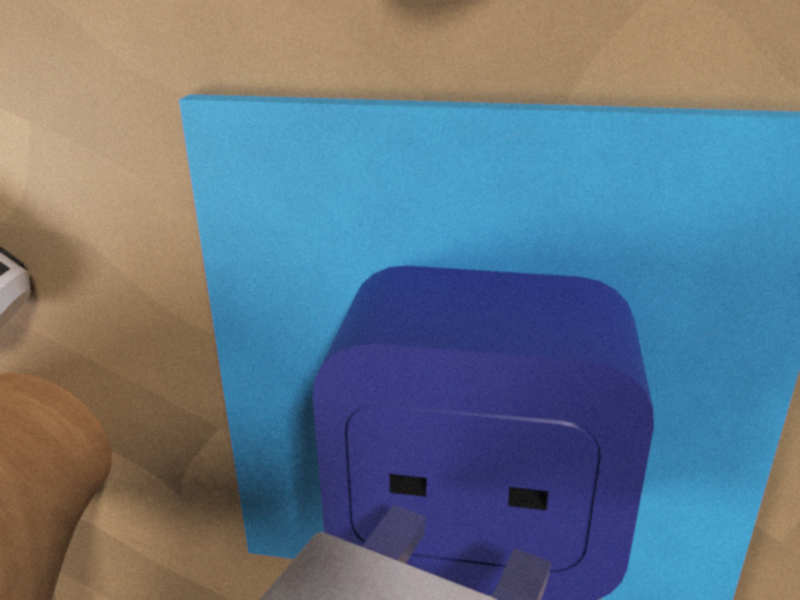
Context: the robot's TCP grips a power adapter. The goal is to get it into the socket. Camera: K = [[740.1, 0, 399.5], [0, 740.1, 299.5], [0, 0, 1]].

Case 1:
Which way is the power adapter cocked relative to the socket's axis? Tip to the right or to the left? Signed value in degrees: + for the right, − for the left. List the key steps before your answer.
Tip at (468, 539)
10 mm back along its center line: (447, 577)
If it were straight, that would be at (462, 587)
The difference has a component of 16.2 px to the left
At about 6.37 px/mm, that's 16.2 / 6.37 = 2.5 mm
Its rear end leans asin(2.5 / 10) = 14° that way, so its tip points to the right
Answer: +14

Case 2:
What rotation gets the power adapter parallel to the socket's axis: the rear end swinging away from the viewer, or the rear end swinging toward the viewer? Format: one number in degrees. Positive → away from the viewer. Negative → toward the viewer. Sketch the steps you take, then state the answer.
Tip at (468, 539)
10 mm back along its center line: (447, 577)
If it were straight, that would be at (462, 587)
The difference has a component of 4.7 px toward the viewer
At about 4.39 px/mm, that's 4.7 / 4.39 = 1.1 mm
Its rear end leans asin(1.1 / 10) = 6° that way, so its tip points away from the viewer
Answer: +6

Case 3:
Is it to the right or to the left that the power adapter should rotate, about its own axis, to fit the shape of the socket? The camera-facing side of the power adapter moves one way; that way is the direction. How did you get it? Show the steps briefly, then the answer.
Across its tip, its midline runs from (393, 512) to (550, 569)
Matched to the socket, that would run from (393, 516) to (551, 565)
So it's rolled about 4° to the right
Answer: Left

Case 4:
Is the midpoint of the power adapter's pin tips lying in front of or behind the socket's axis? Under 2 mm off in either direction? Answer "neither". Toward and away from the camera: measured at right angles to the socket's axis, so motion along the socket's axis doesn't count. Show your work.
Tip at (468, 539), socket at (467, 491)
Gap along the axis ≈ 11.2 mm
Pushed straight in, it lands at (474, 493)
Its miss has a component of 0.5 px away from the viewer
Scale that way ≈ 4.12 px/mm
Offset = 0.5 / 4.12 = 0.1 mm
Answer: neither

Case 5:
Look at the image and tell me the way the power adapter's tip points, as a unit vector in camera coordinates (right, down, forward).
[0.41, -0.32, 0.85]

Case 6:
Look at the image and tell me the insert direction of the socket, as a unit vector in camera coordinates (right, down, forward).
[0.17, -0.47, 0.87]

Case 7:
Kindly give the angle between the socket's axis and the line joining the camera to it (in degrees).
43
